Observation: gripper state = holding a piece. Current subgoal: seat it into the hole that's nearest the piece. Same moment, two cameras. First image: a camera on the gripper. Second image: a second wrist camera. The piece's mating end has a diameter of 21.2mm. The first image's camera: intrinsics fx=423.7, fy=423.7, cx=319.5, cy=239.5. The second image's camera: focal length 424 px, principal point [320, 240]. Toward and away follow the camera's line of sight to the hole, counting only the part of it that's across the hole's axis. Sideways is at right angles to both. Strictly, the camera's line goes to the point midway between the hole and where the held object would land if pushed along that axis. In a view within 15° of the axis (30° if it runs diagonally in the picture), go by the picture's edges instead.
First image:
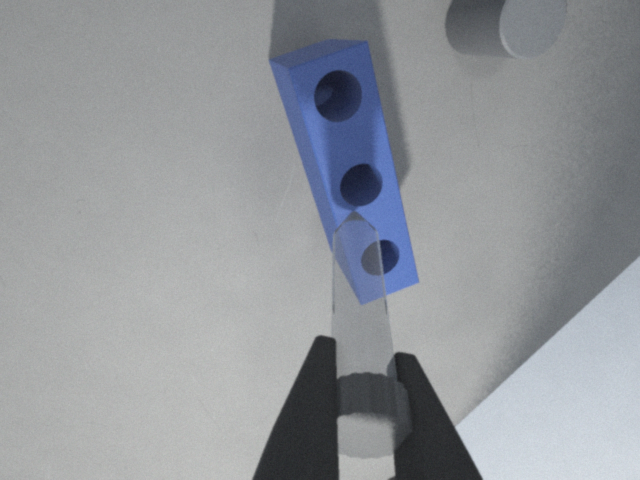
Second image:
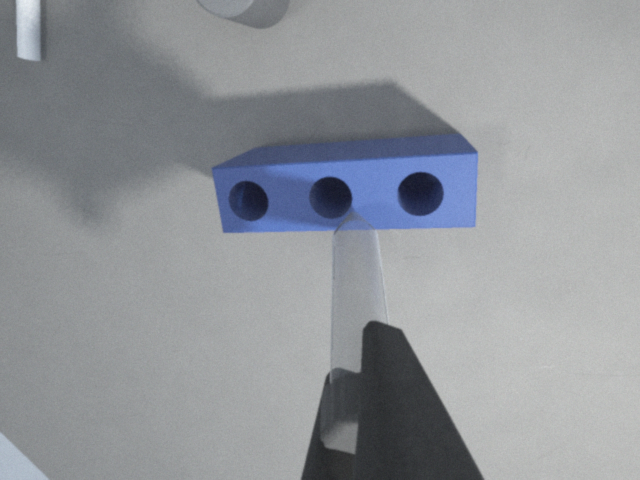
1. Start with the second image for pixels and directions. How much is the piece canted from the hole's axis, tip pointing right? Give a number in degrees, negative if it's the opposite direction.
-15

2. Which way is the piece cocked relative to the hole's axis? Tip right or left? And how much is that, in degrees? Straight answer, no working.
Left, 15°

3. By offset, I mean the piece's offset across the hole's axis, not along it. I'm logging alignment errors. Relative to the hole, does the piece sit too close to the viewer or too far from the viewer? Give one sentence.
It sits too far from the viewer.

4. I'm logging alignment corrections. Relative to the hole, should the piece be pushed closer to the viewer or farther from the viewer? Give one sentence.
It should be pushed closer to the viewer.

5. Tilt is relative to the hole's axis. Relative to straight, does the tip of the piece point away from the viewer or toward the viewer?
toward

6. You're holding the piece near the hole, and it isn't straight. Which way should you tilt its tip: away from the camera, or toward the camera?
away
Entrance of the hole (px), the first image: [361, 185]
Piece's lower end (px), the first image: [354, 215]
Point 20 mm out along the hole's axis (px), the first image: [375, 199]
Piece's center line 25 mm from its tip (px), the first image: [356, 247]
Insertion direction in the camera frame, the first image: [-0.23, -0.43, 0.88]
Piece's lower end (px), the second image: [353, 215]
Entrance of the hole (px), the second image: [330, 198]
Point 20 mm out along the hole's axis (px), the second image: [323, 209]
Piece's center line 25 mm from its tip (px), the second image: [355, 247]
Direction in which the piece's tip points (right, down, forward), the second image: [0.03, -0.61, 0.79]
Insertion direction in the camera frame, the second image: [0.19, -0.35, 0.92]
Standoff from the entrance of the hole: 5 mm
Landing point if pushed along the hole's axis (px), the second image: [354, 213]
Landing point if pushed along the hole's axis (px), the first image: [351, 212]

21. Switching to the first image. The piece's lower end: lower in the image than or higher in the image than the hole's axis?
Lower

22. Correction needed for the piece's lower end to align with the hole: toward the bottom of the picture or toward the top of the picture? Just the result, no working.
Up
